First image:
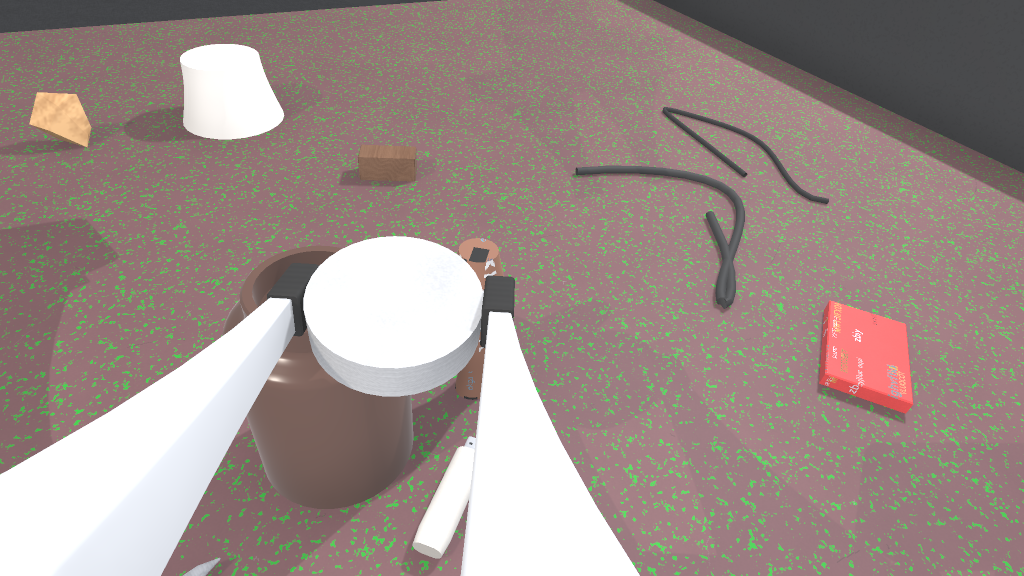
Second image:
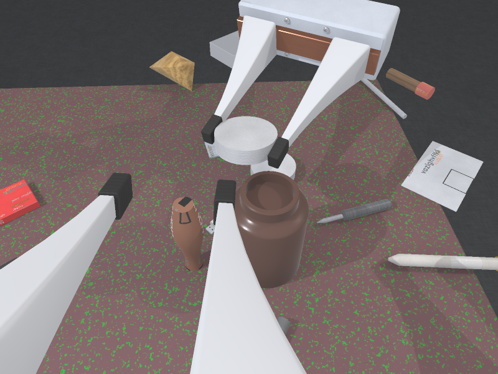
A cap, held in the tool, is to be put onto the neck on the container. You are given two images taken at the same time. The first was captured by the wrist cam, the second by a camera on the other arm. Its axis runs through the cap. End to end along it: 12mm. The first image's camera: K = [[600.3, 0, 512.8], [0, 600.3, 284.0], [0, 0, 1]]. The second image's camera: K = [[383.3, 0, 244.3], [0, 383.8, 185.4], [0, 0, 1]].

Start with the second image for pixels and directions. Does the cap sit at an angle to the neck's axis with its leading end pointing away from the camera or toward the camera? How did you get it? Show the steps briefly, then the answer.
If it were straight, the cap would be seen about 49° from end-on
It's seen about 55° from end-on
Its back end leans 55 - 49 = 6° away from the camera, so its leading end points toward the camera
Answer: Toward
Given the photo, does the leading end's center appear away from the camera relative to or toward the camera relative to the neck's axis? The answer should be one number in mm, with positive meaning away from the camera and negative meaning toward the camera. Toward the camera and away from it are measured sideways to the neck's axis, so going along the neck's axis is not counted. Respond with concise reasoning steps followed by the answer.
The second image: leading end at (245, 146), neck at (269, 191)
The first image: leading end at (396, 325), neck at (310, 284)
Let g be the gap along the axis, d the offset away from the second image's camera, and s the offset to the right in the second image
s ≈ -18.1 mm
In the second image it looks 31.7 mm out along the axis: 0.67 g + 0.74 d + 0.04 s = 31.7
In the first image it looks -15.1 mm out along the axis: 0.77 g - 0.64 d - 0.03 s = -15.1
Solving: g = 9.2 mm, d = 35.5 mm
Answer: 35.5
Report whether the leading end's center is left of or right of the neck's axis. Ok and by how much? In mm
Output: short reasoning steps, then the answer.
Leading end at (245, 146), neck at (269, 191)
Gap along the axis ≈ 9.0 mm
Pushed straight on, it lands at (245, 155)
Its miss has a component of 25.0 px left
Scale that way ≈ 1.38 px/mm
Offset = 25.0 / 1.38 = 18.1 mm
Answer: 18.1 mm left
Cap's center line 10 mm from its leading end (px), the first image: (396, 301)
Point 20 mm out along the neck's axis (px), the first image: (300, 231)
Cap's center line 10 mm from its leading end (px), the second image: (245, 135)
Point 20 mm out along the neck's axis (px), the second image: (271, 170)
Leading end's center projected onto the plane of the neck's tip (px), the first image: (398, 348)
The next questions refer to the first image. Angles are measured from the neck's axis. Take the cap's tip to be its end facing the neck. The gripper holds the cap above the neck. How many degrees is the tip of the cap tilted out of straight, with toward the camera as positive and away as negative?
-6°
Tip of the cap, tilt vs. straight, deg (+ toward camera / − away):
-6°
